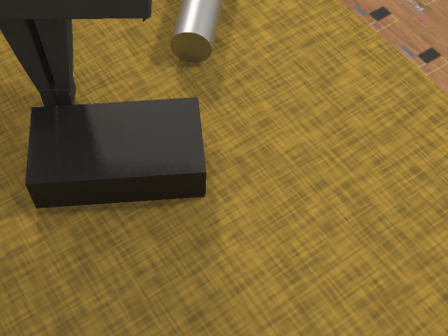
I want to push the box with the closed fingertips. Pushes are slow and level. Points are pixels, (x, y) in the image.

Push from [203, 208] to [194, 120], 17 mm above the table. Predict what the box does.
It slides, and turns counterclockwise by about 40° (seen from above).
